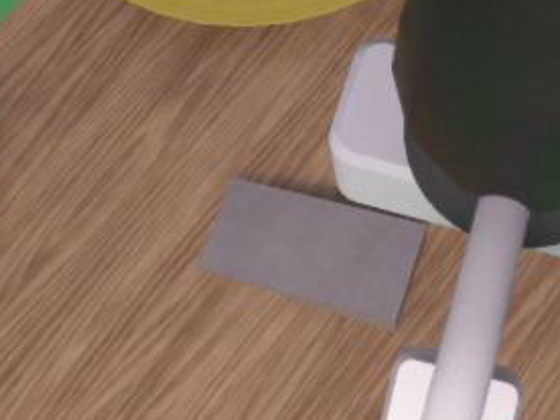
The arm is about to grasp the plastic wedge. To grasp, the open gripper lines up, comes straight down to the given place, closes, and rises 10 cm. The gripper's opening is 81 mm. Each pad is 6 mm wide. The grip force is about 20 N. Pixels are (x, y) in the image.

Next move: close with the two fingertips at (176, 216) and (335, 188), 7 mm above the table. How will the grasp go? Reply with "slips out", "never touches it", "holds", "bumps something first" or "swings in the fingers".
slips out
